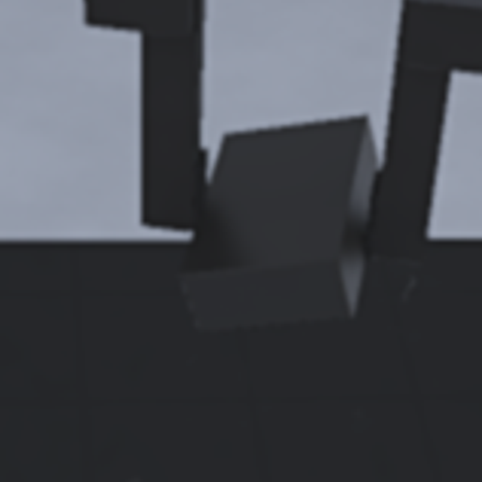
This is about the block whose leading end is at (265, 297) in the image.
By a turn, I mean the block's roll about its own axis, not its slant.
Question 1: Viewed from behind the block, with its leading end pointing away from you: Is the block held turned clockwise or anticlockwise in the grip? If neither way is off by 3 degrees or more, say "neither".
clockwise
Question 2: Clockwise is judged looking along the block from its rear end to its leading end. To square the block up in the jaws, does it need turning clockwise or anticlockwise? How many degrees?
anticlockwise, 17 degrees
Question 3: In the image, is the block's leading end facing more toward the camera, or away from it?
toward
